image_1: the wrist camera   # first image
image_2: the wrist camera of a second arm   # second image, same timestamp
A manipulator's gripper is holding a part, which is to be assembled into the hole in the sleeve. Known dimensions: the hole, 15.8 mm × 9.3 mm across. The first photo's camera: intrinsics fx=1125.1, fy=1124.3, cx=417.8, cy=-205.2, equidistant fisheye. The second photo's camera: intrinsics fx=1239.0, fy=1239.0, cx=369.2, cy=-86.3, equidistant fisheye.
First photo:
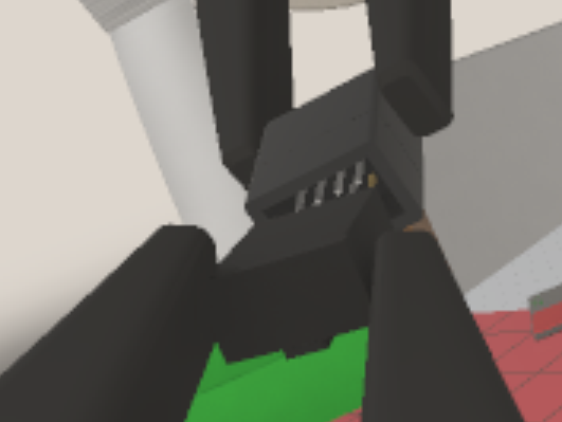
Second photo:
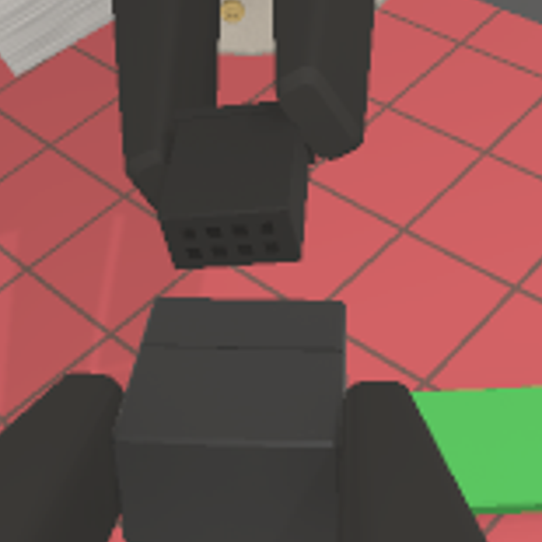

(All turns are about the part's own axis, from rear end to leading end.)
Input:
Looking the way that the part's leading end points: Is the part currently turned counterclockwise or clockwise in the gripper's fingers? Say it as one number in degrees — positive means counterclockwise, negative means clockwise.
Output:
21
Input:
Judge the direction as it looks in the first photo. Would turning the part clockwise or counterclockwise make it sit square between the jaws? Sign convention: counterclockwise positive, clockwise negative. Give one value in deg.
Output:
-21
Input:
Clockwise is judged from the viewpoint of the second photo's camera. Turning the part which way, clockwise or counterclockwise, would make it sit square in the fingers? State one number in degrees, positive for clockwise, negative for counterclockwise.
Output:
-21
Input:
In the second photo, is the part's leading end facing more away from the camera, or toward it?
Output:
toward
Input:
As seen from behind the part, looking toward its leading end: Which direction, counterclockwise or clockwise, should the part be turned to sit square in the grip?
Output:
clockwise
